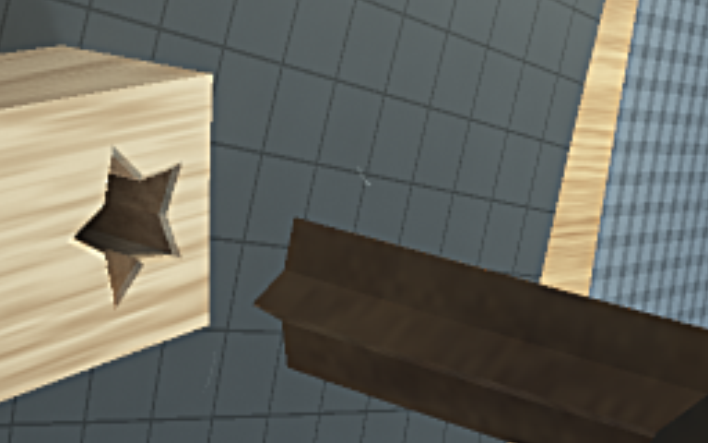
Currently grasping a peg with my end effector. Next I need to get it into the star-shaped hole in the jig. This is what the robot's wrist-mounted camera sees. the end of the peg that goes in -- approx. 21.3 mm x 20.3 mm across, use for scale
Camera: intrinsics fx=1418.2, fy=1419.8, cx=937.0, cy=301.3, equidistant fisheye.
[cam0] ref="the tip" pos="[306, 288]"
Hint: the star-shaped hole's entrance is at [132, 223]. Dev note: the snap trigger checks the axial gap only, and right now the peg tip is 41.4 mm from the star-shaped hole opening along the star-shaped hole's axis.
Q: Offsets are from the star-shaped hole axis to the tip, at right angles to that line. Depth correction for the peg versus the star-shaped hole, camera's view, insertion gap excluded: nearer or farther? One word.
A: farther

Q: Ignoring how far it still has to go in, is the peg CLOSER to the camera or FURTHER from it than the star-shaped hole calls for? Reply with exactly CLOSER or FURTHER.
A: CLOSER

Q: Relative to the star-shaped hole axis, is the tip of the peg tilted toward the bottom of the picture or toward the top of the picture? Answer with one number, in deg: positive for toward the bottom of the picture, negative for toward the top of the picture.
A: -1

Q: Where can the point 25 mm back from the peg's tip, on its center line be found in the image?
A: [449, 332]

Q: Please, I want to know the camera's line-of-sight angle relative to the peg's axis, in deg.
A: 52

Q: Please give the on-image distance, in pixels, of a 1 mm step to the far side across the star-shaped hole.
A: 4.4

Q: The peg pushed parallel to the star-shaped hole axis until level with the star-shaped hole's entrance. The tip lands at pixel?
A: [113, 231]

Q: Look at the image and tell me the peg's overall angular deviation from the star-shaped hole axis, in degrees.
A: 1
